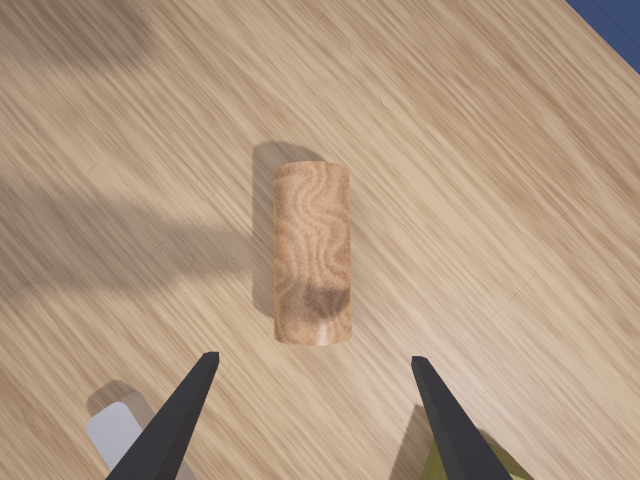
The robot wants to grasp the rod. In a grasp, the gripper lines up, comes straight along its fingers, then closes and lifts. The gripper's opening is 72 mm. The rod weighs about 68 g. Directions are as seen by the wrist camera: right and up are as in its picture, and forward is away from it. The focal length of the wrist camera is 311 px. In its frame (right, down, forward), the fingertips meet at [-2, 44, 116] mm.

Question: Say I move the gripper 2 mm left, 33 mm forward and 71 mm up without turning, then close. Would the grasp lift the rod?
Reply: No

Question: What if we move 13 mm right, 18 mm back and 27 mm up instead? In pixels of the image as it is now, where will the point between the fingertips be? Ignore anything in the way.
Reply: [355, 294]

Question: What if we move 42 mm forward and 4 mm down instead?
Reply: [316, 335]
